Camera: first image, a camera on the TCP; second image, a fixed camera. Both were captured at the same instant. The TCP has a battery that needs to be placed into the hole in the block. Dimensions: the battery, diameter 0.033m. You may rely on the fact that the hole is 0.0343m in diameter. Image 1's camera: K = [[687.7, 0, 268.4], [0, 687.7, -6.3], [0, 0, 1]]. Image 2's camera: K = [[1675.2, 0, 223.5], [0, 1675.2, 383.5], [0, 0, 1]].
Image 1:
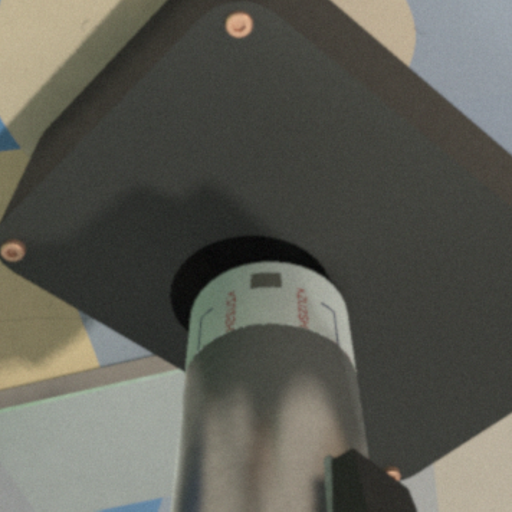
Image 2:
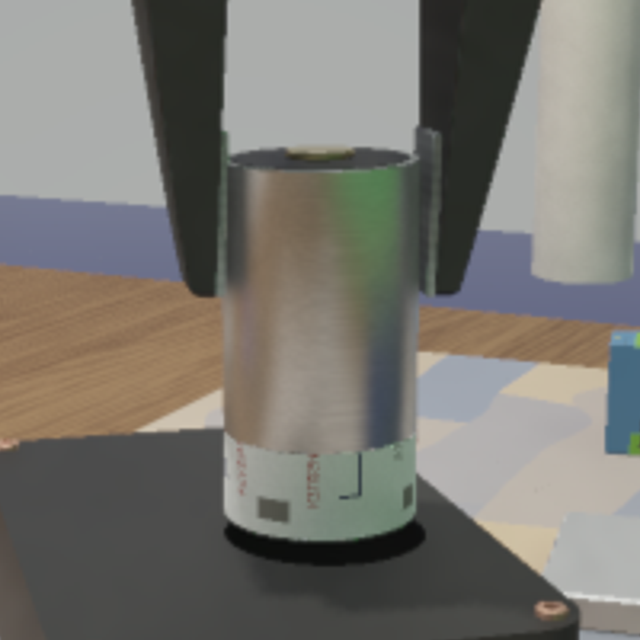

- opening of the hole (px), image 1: (251, 297)
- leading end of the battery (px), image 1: (269, 320)
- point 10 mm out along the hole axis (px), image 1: (251, 338)
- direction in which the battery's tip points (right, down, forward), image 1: [-0.02, -0.39, 0.92]
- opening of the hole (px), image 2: (324, 531)
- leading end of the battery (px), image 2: (319, 509)
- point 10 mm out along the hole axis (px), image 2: (325, 475)
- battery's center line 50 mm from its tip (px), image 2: (319, 223)
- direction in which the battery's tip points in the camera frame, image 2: [0.02, 0.97, 0.25]
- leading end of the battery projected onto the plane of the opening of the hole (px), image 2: (319, 520)
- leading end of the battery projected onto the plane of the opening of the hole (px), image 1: (269, 312)
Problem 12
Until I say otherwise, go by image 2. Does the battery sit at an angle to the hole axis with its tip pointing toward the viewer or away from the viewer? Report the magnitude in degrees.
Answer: away, 1°
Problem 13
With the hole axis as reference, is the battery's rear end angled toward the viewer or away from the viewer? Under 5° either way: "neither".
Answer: neither
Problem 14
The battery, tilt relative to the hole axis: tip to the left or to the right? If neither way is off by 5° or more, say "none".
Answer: none
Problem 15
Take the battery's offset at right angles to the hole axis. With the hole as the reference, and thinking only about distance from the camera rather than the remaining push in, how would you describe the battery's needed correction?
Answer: Closer to the camera
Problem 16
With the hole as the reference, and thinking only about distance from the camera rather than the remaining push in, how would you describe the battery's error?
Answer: Further from the camera than the target
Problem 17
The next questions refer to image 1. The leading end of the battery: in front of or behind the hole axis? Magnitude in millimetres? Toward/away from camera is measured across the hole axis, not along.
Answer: behind, 4.5 mm
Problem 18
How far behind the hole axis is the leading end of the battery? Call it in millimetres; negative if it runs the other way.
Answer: 4.5
